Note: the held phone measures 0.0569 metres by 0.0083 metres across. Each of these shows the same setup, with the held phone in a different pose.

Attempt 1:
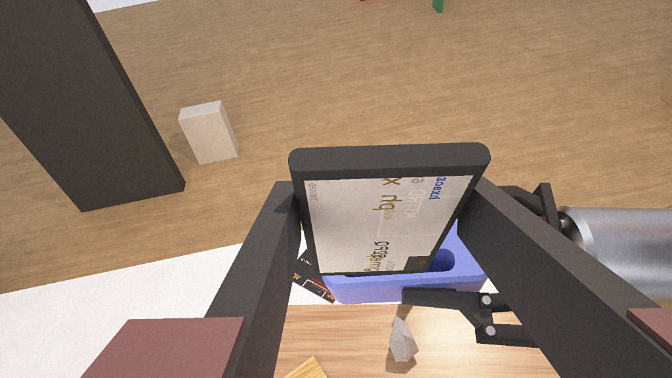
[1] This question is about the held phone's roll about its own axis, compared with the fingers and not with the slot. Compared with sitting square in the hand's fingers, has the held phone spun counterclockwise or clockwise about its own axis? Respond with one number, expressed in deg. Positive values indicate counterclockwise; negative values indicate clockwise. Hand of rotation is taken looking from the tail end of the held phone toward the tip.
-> 1
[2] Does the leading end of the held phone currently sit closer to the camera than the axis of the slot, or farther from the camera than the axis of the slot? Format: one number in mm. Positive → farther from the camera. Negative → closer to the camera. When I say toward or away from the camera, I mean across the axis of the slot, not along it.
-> -5.6
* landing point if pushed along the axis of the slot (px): (372, 276)

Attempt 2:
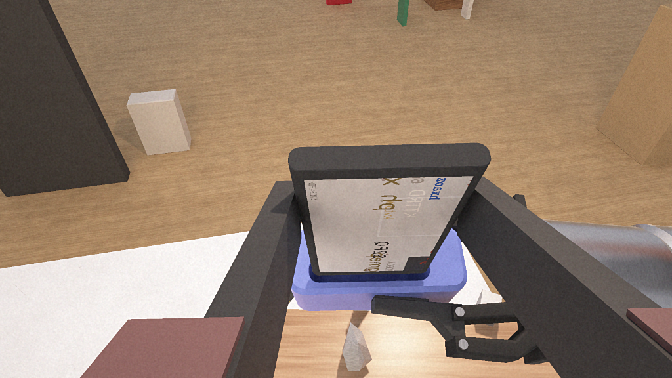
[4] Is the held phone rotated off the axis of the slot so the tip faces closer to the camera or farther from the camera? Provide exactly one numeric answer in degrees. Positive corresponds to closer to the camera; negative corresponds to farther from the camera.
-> 0
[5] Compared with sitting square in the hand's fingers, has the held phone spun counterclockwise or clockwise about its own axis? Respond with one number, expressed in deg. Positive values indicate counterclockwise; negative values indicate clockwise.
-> 0
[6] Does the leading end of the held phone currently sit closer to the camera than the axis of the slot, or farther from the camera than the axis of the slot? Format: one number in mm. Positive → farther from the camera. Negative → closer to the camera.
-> 0.0
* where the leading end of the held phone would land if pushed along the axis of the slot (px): (369, 269)

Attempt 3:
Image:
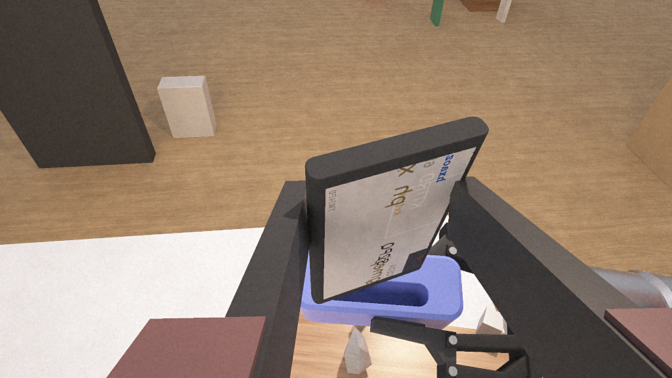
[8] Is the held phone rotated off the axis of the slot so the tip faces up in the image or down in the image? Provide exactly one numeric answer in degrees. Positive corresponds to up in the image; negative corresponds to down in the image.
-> -7
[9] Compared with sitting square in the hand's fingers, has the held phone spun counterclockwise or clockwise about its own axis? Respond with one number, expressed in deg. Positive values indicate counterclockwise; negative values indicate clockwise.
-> 19
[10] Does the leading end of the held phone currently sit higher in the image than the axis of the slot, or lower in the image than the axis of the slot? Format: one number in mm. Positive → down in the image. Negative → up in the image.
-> -0.1
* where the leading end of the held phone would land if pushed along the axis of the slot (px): (365, 291)

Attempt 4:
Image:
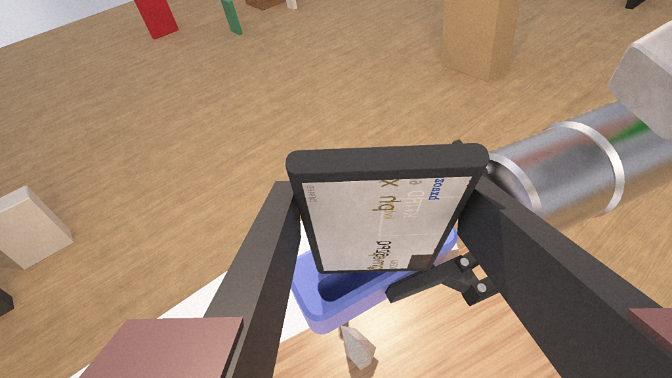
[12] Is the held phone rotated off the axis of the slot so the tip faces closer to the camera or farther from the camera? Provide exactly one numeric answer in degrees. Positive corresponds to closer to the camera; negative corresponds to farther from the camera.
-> -2
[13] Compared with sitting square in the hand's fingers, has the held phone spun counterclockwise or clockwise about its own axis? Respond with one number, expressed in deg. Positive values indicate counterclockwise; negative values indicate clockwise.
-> 0
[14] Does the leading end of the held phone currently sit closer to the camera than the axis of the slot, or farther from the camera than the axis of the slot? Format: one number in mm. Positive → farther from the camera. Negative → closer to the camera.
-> -0.9
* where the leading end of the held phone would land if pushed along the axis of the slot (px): (373, 266)

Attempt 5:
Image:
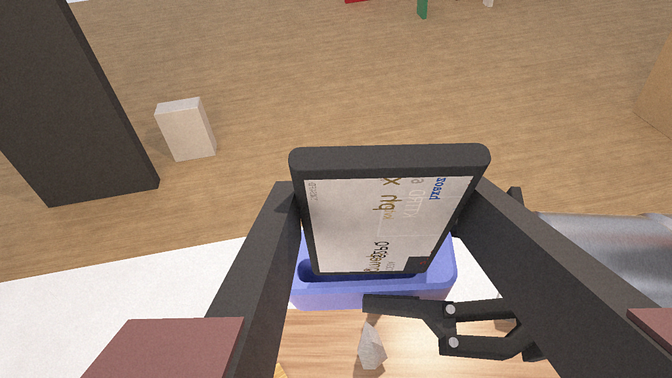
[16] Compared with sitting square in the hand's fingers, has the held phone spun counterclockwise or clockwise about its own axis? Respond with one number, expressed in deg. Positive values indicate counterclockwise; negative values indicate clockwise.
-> 0
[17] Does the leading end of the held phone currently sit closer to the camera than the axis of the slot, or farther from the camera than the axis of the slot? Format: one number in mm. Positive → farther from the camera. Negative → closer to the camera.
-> -0.8
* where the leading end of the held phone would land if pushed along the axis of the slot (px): (369, 267)

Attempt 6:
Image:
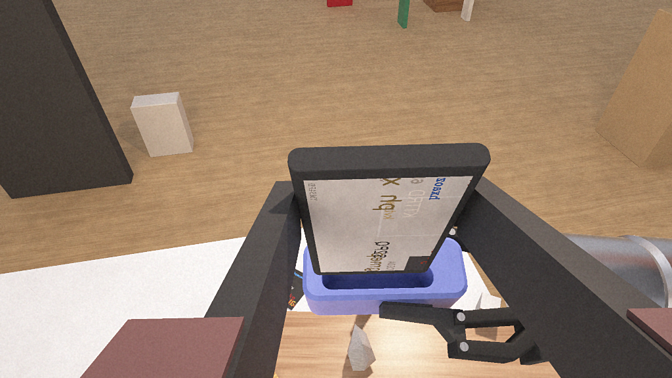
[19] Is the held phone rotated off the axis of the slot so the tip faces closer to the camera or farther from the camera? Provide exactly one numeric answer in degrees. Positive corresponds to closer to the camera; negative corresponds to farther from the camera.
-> 0
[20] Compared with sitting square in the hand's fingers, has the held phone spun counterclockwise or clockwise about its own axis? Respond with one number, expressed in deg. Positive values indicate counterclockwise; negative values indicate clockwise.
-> 0
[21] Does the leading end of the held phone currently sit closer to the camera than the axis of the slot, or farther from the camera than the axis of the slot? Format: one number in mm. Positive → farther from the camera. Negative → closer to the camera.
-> -2.6
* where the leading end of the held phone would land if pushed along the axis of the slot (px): (368, 279)

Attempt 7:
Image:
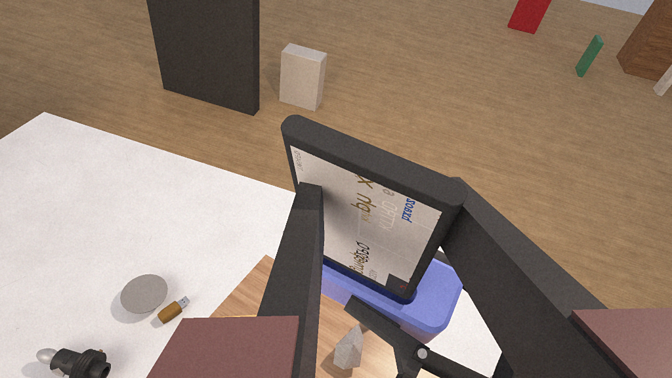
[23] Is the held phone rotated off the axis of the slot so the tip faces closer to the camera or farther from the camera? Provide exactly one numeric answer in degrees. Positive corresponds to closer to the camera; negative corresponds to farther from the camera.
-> 0
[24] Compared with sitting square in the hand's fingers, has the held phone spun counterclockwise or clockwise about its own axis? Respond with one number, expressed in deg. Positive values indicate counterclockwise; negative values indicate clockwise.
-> -29
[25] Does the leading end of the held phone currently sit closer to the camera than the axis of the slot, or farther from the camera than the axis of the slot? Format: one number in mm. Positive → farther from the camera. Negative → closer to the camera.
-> -0.2
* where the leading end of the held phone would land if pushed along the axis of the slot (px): (359, 268)

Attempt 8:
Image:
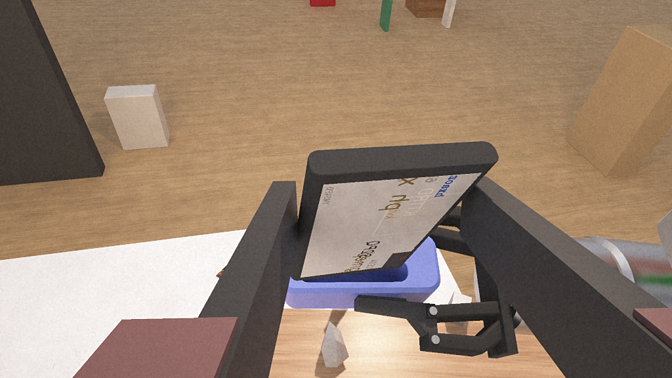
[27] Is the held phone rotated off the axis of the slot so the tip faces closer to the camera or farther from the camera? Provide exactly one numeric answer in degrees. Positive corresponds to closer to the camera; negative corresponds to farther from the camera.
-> 2
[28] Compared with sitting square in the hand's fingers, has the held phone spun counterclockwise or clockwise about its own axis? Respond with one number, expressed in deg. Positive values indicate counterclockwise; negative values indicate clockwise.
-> 9
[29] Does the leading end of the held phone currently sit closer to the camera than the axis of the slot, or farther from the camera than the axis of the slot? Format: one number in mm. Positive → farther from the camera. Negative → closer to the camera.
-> -7.0
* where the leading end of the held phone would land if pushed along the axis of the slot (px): (344, 281)
